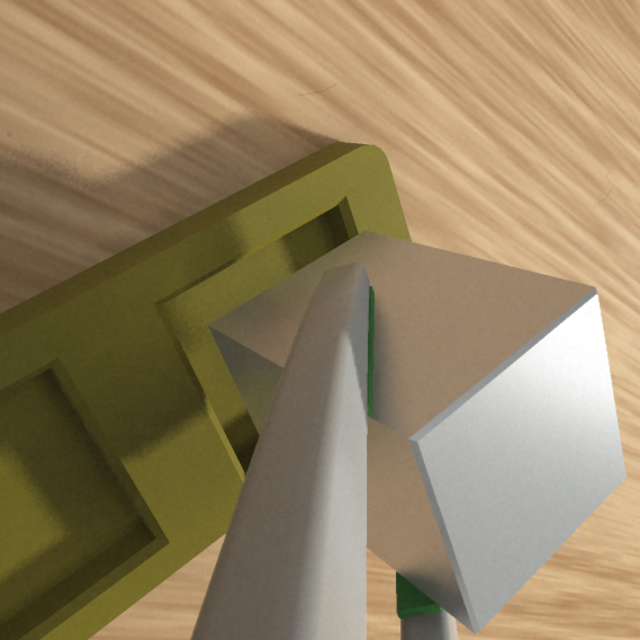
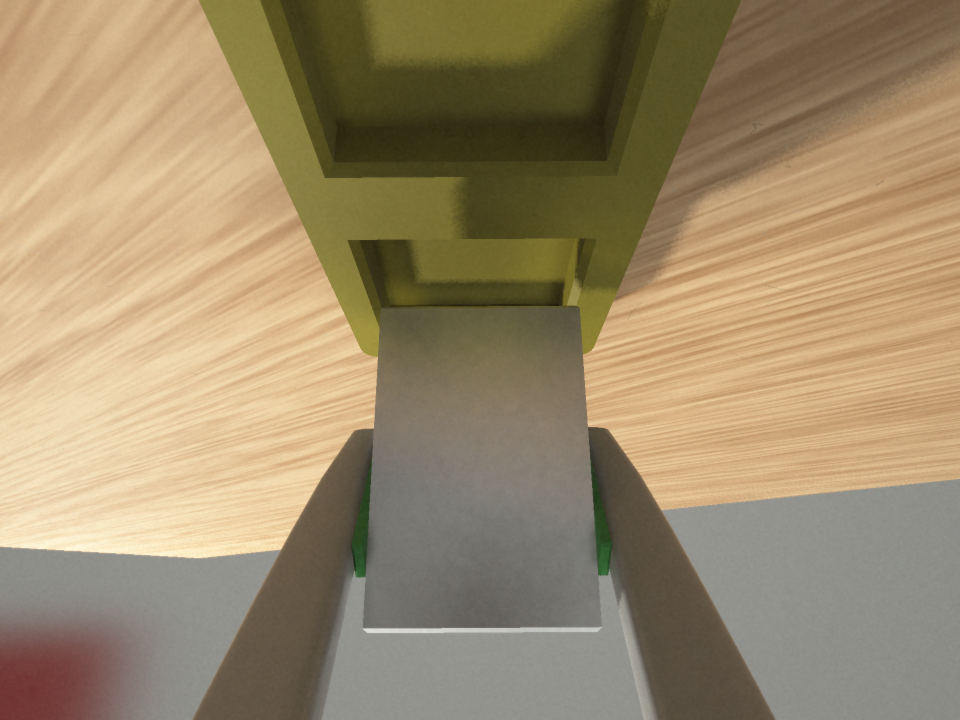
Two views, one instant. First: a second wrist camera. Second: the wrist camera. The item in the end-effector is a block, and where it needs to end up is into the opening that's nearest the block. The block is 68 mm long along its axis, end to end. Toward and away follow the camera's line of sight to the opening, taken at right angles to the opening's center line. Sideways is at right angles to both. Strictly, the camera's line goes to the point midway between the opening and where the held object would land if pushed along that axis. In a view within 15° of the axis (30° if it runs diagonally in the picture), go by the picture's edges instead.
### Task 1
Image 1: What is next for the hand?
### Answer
It's lined up and straight, so push it straight in.
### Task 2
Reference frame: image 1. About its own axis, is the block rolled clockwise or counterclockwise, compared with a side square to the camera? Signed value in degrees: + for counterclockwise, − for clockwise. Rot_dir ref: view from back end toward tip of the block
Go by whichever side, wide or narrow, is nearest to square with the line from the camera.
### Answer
-35
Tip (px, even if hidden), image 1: (320, 353)
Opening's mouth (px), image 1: (295, 341)
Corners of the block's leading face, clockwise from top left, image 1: (210, 325), (361, 234), (407, 375), (279, 471)
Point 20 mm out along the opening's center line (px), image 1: (339, 363)
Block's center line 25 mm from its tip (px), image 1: (384, 385)
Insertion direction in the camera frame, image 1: [-0.62, -0.22, 0.76]
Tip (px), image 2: (480, 343)
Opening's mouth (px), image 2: (473, 296)
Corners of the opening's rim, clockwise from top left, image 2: (357, 244), (586, 243), (560, 334), (388, 336)
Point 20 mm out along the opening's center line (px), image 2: (473, 366)
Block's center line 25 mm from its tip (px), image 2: (481, 438)
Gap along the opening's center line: 14.1 mm
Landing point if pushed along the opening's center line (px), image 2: (480, 294)
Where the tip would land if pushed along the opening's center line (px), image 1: (289, 338)
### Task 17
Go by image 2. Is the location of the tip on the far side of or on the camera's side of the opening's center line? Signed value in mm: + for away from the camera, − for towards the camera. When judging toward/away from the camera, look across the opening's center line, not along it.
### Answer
-1.1
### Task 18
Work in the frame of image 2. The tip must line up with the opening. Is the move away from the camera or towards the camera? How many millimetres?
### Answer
1.1 mm away
